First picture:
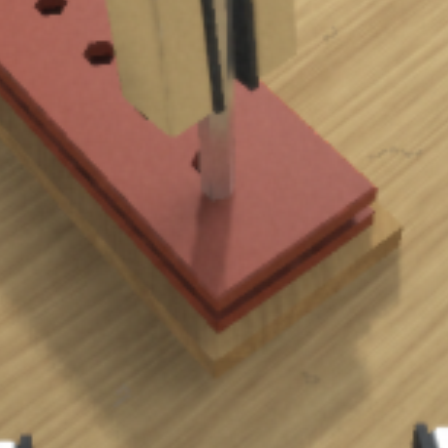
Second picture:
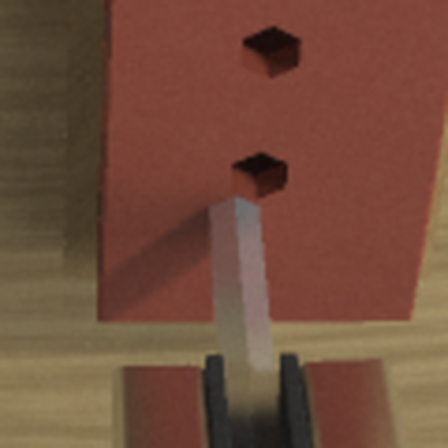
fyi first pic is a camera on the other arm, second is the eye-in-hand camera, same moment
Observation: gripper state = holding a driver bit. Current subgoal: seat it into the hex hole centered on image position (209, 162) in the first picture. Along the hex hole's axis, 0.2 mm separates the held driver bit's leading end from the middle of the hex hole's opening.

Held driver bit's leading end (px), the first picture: (218, 187)
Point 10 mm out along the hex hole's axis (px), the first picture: (208, 115)
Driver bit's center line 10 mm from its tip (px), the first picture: (216, 141)
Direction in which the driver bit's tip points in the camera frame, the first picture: [0.08, 0.69, 0.72]
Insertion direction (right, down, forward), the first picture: [0.08, 0.69, 0.72]
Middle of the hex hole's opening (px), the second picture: (259, 176)
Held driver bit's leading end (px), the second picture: (233, 214)
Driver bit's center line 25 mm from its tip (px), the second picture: (252, 442)
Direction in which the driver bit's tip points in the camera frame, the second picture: [0.00, -0.49, 0.87]
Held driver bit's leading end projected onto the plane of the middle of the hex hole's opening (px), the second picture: (233, 213)
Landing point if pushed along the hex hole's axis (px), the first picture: (218, 188)

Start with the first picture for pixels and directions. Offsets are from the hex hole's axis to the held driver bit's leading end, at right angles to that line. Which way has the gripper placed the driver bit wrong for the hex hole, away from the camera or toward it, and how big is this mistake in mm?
Toward the camera, 4.4 mm.

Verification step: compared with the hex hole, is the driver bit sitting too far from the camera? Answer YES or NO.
NO

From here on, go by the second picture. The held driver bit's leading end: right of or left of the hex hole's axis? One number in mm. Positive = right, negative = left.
-2.4

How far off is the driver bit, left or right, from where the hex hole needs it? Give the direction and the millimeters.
2.4 mm left
